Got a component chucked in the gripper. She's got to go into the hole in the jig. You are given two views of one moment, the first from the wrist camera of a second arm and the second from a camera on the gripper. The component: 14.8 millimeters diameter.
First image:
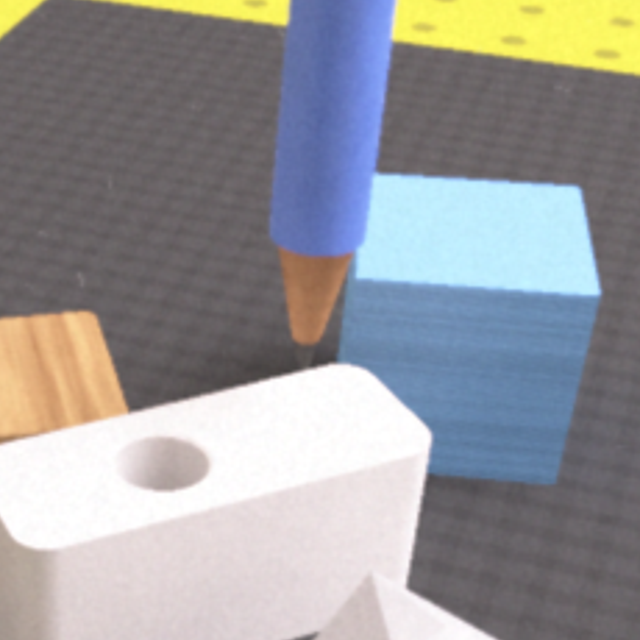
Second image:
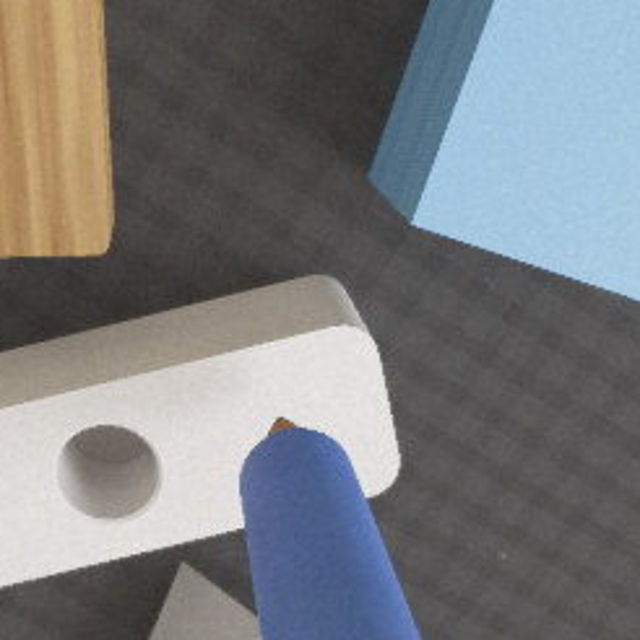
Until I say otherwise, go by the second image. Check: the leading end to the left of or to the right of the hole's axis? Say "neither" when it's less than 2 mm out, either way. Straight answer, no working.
Right
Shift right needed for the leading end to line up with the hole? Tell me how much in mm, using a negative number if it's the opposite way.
-26
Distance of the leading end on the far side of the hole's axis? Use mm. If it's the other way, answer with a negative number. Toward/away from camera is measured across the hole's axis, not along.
-10
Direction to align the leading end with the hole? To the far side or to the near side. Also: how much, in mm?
10 mm to the far side
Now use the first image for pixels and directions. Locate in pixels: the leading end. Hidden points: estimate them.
(302, 369)
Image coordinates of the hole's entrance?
(161, 460)
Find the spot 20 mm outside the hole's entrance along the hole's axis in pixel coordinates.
(165, 354)
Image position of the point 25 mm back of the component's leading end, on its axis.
(317, 231)
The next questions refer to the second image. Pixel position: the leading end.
(280, 421)
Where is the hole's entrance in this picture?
(107, 474)
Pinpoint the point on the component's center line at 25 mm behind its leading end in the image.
(297, 483)
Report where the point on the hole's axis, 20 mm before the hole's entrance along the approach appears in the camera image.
(101, 526)
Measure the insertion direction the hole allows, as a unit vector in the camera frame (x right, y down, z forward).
[-0.07, -0.42, 0.90]
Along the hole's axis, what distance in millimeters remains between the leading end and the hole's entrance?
8 mm
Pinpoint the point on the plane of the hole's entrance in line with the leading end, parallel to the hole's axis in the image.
(276, 404)
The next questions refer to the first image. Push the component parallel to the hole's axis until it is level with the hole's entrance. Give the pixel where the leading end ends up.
(298, 408)
